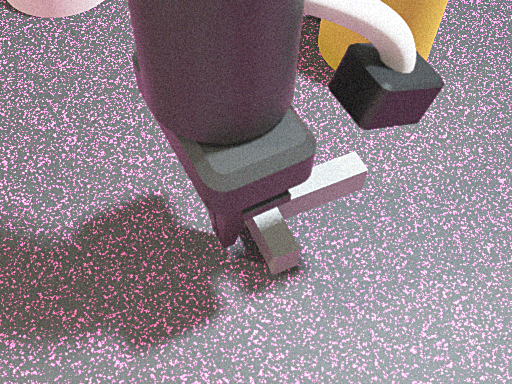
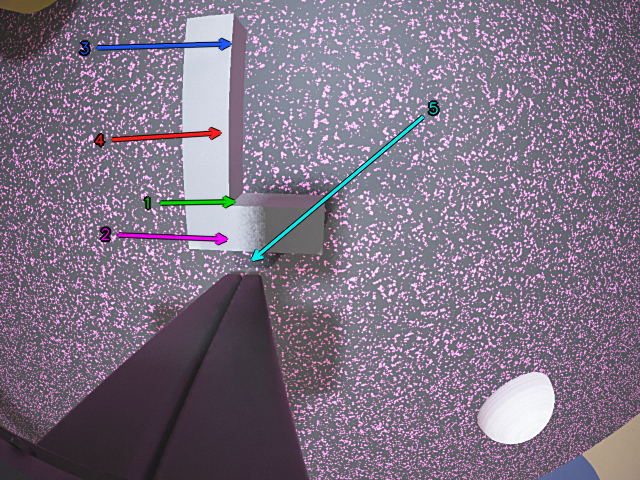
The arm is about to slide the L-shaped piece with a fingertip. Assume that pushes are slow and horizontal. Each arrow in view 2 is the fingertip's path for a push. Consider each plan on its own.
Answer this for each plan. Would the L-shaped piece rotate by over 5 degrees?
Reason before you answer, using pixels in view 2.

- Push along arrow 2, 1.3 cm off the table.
Center of mass: (232, 157)
Path: (119, 234) to (225, 239)
Looking along the push, its line passes 2.9 cm right of the center of mass.
Pushing on the right turns it counterclockwise.
Answer: Yes.

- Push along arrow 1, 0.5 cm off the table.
Center of mass: (232, 157)
Path: (161, 203) to (232, 201)
Looking along the push, its line passes 1.7 cm right of the center of mass.
Pushing on the right turns it counterclockwise.
Answer: Yes.
